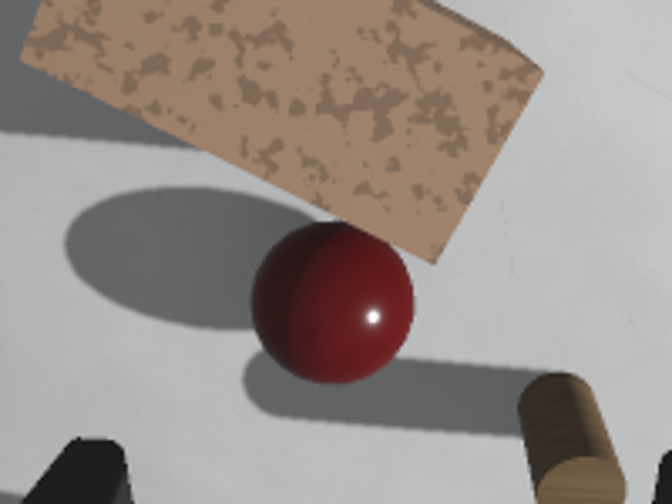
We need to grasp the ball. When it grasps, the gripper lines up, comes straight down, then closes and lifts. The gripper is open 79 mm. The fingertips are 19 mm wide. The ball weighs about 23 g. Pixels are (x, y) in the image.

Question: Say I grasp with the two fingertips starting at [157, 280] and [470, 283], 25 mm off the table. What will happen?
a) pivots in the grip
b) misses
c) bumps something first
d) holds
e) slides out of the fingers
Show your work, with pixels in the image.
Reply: Way in: clear.
The fingers overlap it by 17 mm from their tips.
Width at the pads: 40 mm
Once gripped, the pads press on it about 10° from head-on.
Weight: about 23 g
Center of mass: [332, 303], 8 mm horizontally from the middle of where it's gripped
The pads can hold that.
Answer: d
